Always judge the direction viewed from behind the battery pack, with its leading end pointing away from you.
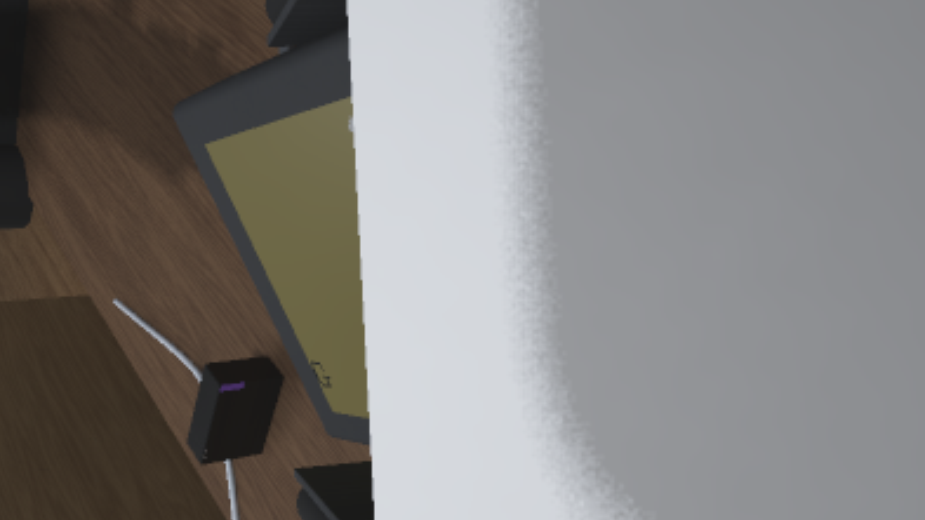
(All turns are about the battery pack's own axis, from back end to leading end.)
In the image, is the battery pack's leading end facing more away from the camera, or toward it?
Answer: Away

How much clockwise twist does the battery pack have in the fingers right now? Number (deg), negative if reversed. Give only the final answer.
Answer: -25
